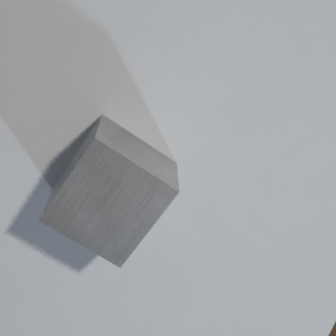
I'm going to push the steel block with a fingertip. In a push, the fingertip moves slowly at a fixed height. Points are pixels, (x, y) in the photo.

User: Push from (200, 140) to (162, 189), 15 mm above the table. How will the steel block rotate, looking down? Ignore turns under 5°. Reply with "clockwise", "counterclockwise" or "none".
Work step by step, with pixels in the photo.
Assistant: In the photo, it goes mostly down.
The center of mass is at (111, 190).
The push's line passes right of the center of mass.
Pushing down, right of the center of mass, turns it clockwise.
Answer: clockwise
